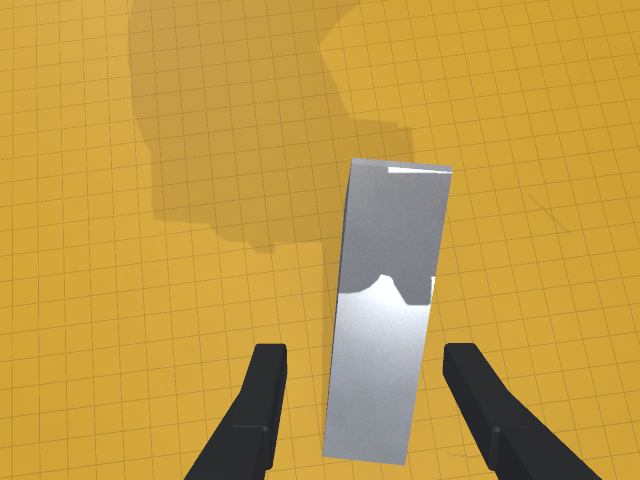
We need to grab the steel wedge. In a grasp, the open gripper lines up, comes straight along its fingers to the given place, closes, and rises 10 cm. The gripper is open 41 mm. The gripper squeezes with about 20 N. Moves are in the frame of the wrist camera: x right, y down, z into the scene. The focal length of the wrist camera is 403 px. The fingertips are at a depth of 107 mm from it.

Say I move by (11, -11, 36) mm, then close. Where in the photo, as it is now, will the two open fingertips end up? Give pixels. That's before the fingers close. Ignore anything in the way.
(326, 297) and (442, 297)

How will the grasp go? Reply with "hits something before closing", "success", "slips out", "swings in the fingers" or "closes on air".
success

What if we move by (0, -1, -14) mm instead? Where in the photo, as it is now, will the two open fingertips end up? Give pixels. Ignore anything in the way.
(282, 372) and (461, 372)

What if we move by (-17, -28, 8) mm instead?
(228, 252) and (372, 251)
